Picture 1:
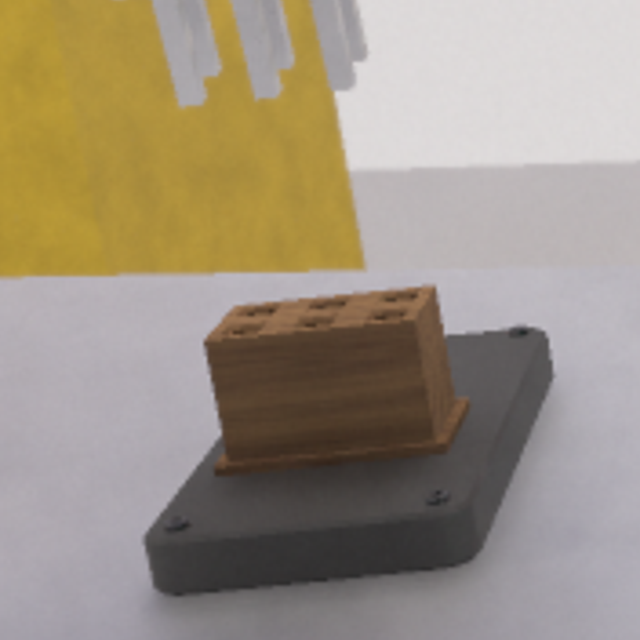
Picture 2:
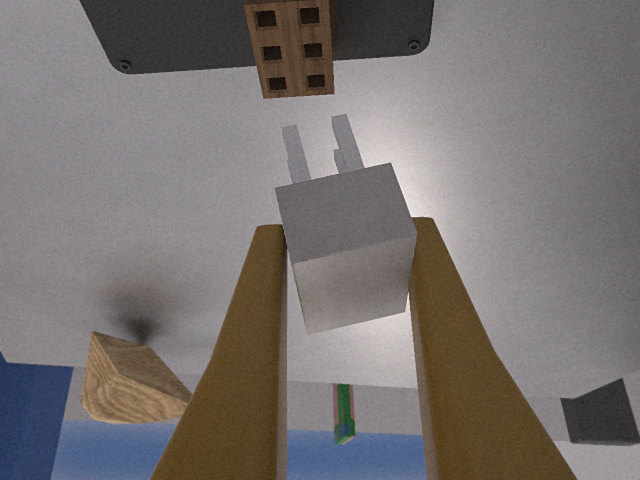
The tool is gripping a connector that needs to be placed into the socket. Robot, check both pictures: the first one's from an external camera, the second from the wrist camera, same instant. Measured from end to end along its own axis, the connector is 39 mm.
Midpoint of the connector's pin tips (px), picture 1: (275, 79)
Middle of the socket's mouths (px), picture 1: (322, 312)
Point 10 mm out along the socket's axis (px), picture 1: (311, 254)
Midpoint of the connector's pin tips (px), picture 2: (317, 157)
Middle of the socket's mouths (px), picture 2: (292, 53)
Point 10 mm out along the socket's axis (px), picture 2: (292, 78)
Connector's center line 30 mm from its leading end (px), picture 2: (346, 257)
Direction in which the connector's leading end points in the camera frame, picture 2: [-0.22, -0.83, 0.51]
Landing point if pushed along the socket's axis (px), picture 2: (315, 48)
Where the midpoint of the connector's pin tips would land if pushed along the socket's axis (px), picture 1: (320, 322)
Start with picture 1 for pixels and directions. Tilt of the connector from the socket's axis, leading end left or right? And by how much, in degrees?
Right, 2.7°
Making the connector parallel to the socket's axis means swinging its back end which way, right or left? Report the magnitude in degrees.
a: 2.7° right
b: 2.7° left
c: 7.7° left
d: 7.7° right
a
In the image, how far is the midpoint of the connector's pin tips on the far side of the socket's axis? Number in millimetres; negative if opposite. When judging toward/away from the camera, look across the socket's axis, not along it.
-6.7
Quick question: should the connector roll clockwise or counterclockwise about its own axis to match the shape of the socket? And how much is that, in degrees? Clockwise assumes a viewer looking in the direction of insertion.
Counterclockwise, 0.5°
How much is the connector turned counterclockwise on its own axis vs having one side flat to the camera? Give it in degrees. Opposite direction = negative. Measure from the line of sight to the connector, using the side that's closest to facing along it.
-14.8
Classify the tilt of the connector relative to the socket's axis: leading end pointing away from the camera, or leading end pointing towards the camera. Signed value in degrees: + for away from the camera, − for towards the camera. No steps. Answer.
11.3
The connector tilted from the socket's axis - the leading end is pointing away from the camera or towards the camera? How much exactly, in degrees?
Away, 11.3°
